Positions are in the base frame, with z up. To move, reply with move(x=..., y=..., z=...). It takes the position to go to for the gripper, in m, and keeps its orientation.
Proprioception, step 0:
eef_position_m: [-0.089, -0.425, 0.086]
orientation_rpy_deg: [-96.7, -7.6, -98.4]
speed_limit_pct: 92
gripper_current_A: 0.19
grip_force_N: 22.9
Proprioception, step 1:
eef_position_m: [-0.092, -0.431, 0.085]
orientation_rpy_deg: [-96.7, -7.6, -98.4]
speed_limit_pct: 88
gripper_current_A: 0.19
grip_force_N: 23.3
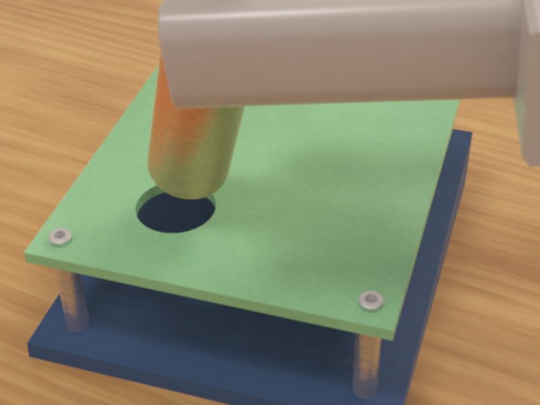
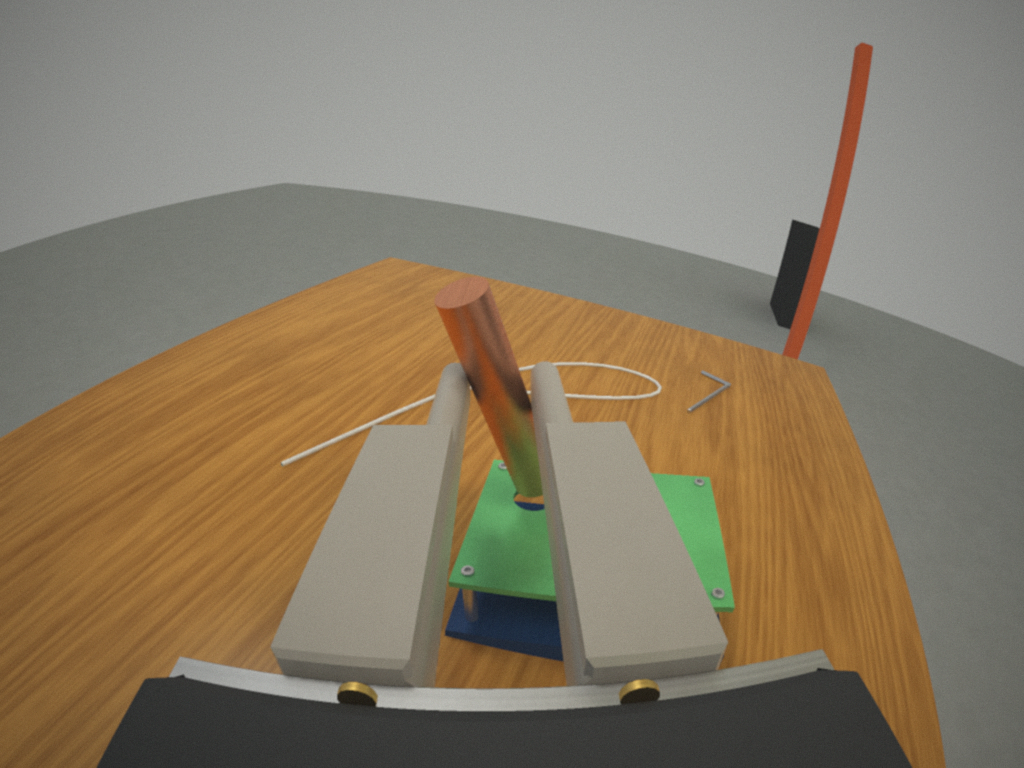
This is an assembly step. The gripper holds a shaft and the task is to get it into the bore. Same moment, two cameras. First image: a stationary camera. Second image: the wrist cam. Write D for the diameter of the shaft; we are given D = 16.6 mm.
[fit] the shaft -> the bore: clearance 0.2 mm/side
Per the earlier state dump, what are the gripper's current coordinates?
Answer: [-0.092, -0.431, 0.085]
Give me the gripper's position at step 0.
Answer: [-0.089, -0.425, 0.086]
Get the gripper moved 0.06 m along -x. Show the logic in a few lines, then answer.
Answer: Now at [-0.092, -0.431, 0.085]
Move by [-0.060, 0.000, 0.000]
x: -0.092 - 0.060 = -0.152
y: -0.431 + 0.000 = -0.431
z: 0.085 + 0.000 = 0.085
Answer: move(x=-0.152, y=-0.431, z=0.085)
